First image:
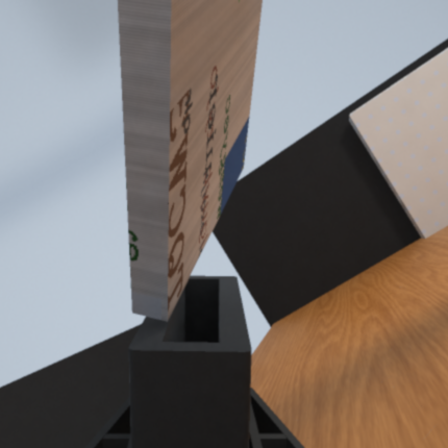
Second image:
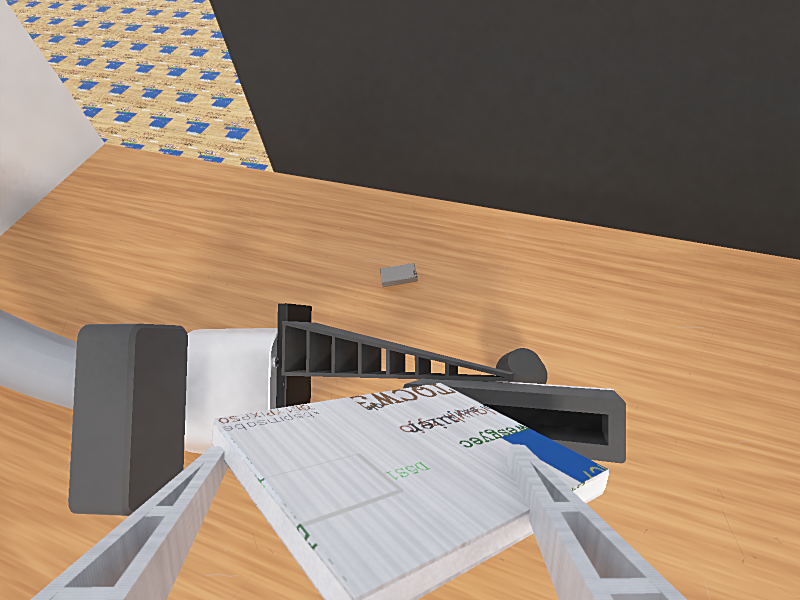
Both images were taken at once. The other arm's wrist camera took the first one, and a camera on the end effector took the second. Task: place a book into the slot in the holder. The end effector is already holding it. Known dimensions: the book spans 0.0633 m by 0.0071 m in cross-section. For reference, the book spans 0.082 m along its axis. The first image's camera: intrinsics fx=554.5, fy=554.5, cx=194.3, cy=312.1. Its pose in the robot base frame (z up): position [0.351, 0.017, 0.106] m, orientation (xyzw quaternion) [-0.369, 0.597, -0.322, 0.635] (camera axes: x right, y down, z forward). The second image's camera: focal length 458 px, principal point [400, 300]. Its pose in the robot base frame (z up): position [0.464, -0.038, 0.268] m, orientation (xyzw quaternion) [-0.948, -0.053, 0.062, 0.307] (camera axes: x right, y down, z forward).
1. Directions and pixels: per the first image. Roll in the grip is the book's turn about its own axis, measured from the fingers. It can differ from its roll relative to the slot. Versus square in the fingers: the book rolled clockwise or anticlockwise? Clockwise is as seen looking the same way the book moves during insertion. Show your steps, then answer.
Across its leading end, its midline runs from [185, 227] to [209, 232]
Square in the fingers, that would run from [184, 229] to [210, 230]
So it's rolled about 13° clockwise
=> clockwise
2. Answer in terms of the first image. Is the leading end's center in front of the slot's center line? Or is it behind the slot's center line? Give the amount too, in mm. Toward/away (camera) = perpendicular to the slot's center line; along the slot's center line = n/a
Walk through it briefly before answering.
The first image: leading end at [197, 229], slot at [197, 302]
The second image: leading end at [509, 429], slot at [505, 420]
Let g be the gap along the axis, d the offset away from the first image's camera, and s the offset to the right in the first image
s ≈ -0.2 mm
In the first image it looks 16.7 mm out along the axis: 0.98 g + 0.21 d = 16.7
In the second image it looks 2.7 mm across the axis (right is positive): 0.83 d + 0.56 s = 2.7
Solving: g = 16.3 mm, d = 3.4 mm
=> behind, 3.4 mm
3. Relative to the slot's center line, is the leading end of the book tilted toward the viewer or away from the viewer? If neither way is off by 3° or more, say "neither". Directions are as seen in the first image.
away
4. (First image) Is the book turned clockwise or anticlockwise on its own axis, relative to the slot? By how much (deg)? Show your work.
Across its leading end, its midline runs from [185, 227] to [209, 232]
Matched to the slot, that would run from [184, 229] to [210, 230]
So it's rolled about 14° clockwise
=> clockwise, 14°
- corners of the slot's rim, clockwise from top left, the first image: [184, 278], [219, 278], [220, 342], [162, 341]
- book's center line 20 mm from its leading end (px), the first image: [201, 148]
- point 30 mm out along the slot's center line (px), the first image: [198, 168]
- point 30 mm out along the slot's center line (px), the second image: [493, 438]
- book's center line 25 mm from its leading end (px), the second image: [456, 444]
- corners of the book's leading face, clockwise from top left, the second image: [441, 384], [608, 470], [603, 490], [439, 399]
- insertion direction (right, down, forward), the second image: [0.33, 0.07, 0.94]
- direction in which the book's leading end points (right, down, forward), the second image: [0.76, 0.01, 0.65]
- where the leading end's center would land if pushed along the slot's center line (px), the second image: [514, 420]
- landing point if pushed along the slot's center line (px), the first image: [197, 299]
